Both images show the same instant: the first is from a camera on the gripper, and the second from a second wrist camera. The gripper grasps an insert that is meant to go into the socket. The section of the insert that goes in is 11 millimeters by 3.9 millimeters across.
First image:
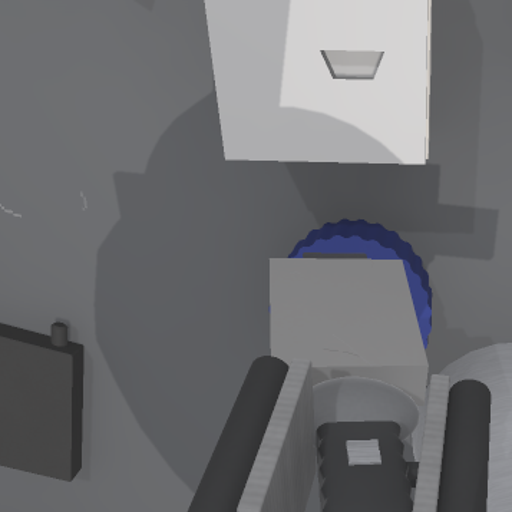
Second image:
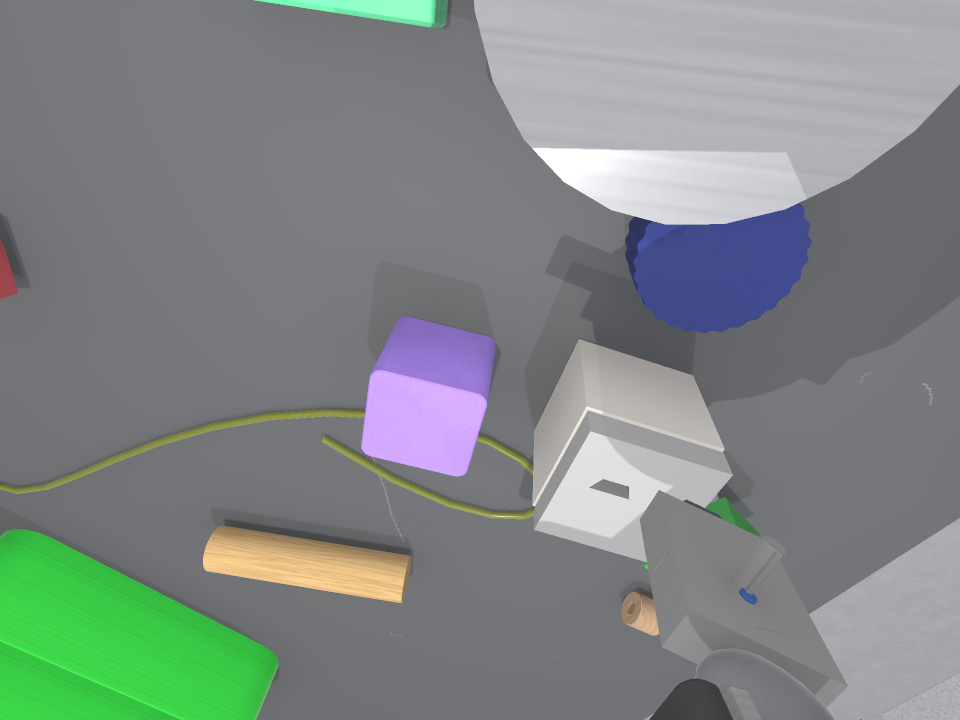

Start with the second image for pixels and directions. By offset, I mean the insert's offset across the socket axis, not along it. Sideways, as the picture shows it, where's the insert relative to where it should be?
Too far right

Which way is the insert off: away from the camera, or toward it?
toward

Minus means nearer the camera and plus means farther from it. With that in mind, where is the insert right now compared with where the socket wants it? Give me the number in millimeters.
-22.0 mm

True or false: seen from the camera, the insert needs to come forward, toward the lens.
False

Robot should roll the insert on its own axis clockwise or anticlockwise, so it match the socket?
anticlockwise

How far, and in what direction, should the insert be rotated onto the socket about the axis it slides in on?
4 degrees counterclockwise

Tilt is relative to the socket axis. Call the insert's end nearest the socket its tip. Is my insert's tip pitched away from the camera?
Yes.
